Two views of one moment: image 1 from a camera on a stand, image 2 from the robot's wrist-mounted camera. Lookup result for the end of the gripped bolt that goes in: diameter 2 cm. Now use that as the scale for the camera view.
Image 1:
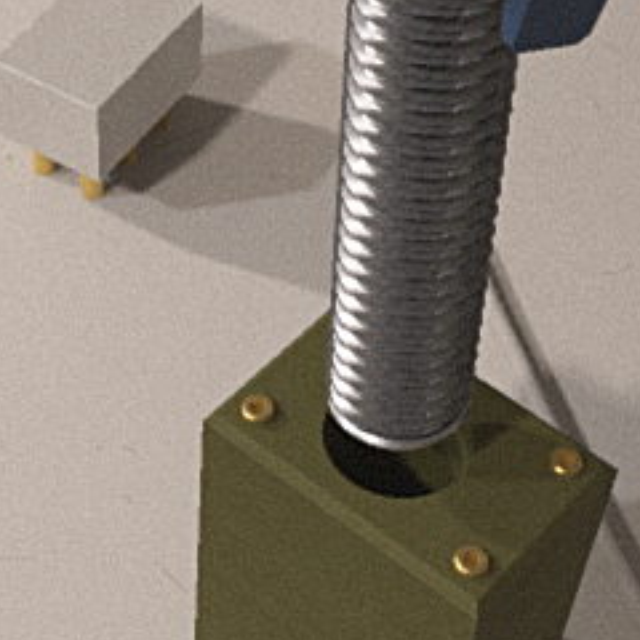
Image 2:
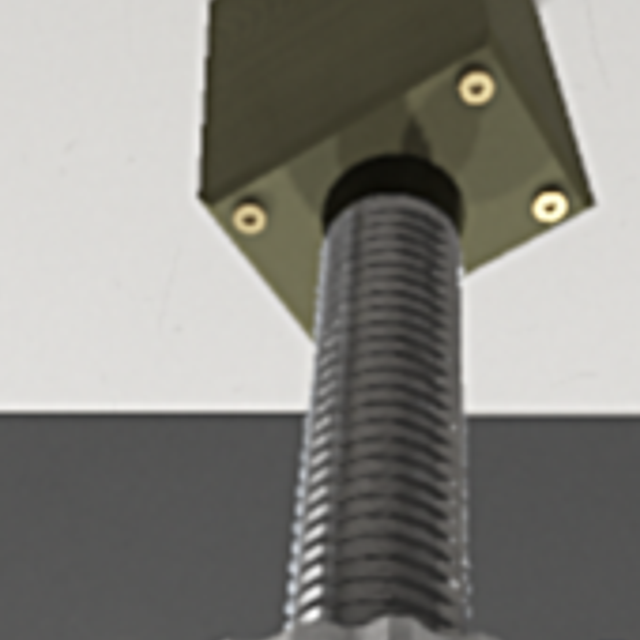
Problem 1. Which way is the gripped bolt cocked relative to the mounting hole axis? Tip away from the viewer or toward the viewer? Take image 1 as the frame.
toward

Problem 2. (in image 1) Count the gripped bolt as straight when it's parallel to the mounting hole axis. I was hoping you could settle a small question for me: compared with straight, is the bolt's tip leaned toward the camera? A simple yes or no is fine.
Yes

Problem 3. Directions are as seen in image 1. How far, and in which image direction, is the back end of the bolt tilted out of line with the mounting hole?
3° to the left

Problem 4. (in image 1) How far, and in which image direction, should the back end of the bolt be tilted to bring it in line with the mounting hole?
3° to the right
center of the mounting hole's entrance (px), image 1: (397, 436)
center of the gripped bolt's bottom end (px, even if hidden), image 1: (397, 398)
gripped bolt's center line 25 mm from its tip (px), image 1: (410, 265)
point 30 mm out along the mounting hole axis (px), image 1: (422, 295)
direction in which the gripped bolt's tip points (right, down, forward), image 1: [0.01, 0.69, 0.72]
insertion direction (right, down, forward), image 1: [-0.03, 0.63, 0.77]
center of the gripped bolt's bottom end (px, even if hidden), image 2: (392, 252)
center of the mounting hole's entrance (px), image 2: (393, 217)
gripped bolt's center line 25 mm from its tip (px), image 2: (388, 359)
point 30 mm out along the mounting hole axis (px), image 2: (407, 339)
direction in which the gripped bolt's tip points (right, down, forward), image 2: [0.02, -0.69, 0.73]
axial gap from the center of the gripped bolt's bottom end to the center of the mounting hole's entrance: 0.0081 m
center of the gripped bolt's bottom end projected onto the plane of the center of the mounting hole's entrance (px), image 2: (389, 222)
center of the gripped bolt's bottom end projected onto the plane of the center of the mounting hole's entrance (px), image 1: (391, 433)
